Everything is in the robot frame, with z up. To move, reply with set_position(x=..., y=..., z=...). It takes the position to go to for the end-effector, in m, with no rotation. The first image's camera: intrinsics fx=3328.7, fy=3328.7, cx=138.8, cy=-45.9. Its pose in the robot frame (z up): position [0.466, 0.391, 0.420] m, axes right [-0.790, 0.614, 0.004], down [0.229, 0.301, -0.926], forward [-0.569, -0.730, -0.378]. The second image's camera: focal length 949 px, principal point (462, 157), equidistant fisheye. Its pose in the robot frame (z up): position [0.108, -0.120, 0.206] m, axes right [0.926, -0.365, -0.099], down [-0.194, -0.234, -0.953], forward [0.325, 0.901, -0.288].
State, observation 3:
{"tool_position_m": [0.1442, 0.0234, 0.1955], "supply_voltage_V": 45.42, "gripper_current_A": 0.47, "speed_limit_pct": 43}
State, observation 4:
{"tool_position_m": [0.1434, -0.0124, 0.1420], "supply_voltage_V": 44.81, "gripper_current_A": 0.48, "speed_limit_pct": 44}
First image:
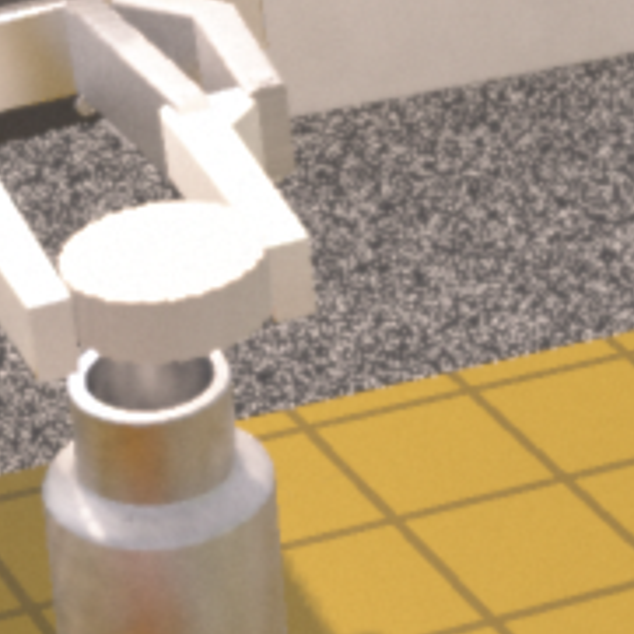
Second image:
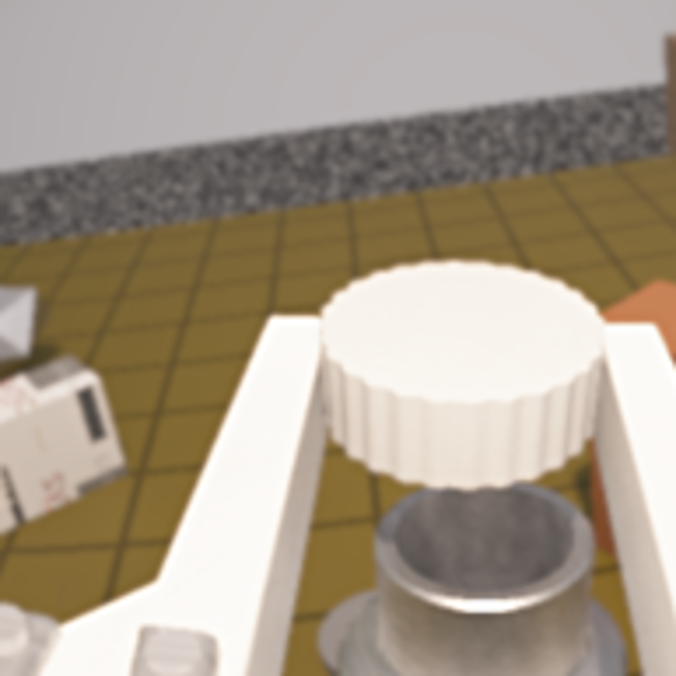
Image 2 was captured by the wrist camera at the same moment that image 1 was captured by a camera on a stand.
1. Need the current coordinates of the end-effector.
[0.1434, -0.0124, 0.1420]
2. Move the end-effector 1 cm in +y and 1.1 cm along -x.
set_position(x=0.1324, y=-0.0024, z=0.1420)
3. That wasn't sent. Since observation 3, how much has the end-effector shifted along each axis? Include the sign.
[-0.0008, -0.0358, -0.0535]
